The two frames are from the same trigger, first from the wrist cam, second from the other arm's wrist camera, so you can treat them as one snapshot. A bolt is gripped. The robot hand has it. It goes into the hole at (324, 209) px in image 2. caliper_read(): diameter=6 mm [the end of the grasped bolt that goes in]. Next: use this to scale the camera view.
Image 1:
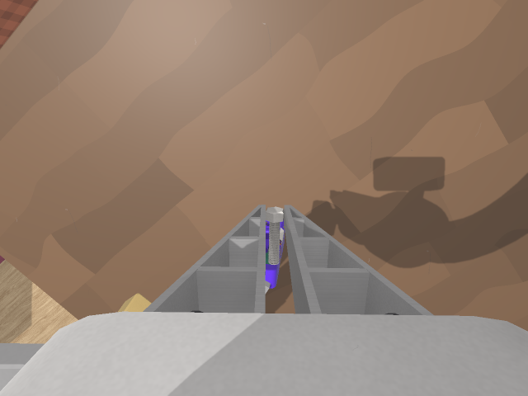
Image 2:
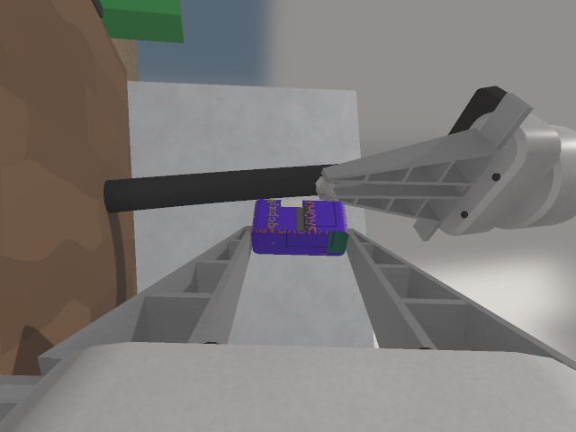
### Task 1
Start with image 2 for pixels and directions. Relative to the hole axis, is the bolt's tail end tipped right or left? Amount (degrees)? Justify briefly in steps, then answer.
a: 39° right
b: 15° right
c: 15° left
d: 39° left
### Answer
Tip at (342, 219)
30 mm back along its center line: (324, 182)
If it were straight, that would be at (337, 183)
The difference has a component of 12.9 px left
At about 1.7 px/mm, that's 12.9 / 1.7 = 7.6 mm
Its tail end leans asin(7.6 / 30) = 15° that way, so its tip points right
Answer: c

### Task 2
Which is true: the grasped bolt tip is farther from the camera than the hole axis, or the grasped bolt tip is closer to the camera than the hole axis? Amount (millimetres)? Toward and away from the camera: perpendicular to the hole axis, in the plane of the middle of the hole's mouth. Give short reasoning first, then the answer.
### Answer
Image 2: tip at (342, 219), hole at (324, 209)
Image 1: tip at (273, 262), hole at (262, 249)
Let g be the gap along the axis, d the offset away from image 2's camera, and s the offset to the right in image 2
s ≈ 8.3 mm
In image 2 it looks -6.3 mm out along the axis: 0.7 g - 0.71 d + 0.03 s = -6.3
In image 1 it looks 6.5 mm across the axis (right is positive): 0.94 d - 0.35 s = 6.5
Solving: g = 0.8 mm, d = 10.0 mm
Answer: 10.0 mm farther

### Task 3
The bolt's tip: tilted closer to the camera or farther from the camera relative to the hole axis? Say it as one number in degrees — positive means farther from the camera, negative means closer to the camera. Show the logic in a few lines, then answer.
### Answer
Tip at (342, 219)
30 mm back along its center line: (324, 182)
If it were straight, that would be at (337, 183)
The difference has a component of 4.2 px closer to the camera
At about 1.29 px/mm, that's 4.2 / 1.29 = 3.3 mm
Its tail end leans asin(3.3 / 30) = 6° that way, so its tip points farther from the camera
Answer: 6
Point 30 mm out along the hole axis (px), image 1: (263, 206)
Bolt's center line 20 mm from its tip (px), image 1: (274, 228)
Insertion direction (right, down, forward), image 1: [-0.02, 0.84, 0.55]
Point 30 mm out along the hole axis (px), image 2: (321, 172)
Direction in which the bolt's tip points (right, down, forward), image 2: [0.25, 0.74, -0.63]
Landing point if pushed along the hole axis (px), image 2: (342, 221)
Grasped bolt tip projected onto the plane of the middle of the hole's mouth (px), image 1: (273, 263)

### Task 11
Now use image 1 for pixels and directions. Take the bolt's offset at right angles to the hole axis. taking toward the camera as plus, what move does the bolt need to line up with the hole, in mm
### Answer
-11.2 mm

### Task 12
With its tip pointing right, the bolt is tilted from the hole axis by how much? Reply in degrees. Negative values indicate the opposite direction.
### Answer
1

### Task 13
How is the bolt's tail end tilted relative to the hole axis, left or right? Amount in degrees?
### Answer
1° left

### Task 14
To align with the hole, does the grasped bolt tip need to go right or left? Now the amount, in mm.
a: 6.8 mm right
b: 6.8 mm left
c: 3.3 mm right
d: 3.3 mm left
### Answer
b

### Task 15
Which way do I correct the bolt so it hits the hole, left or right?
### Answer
left
